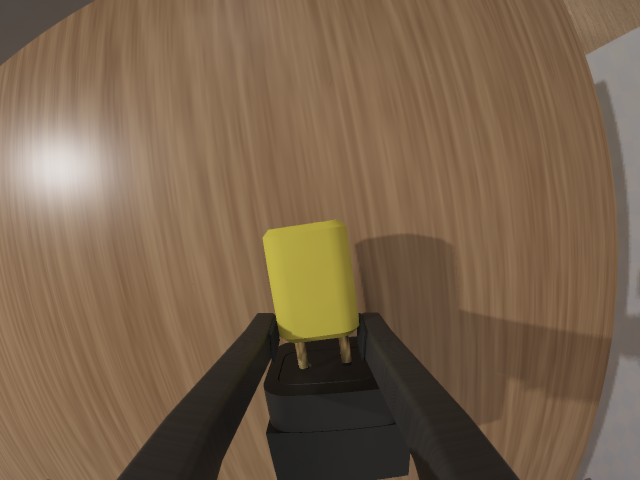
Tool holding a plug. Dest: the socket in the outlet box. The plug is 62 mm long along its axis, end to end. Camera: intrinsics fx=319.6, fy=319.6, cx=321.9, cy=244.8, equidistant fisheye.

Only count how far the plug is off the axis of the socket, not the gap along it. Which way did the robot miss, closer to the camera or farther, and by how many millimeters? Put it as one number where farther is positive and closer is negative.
-5 mm
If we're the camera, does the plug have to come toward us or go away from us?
away from us
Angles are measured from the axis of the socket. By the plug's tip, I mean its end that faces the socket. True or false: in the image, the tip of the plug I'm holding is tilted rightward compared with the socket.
True
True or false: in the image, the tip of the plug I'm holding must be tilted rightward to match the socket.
False
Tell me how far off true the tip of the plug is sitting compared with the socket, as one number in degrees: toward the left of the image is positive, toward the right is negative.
-3°
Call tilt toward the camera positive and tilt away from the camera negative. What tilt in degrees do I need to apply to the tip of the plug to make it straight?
-2°
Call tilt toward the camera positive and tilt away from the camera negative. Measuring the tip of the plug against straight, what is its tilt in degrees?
+2°
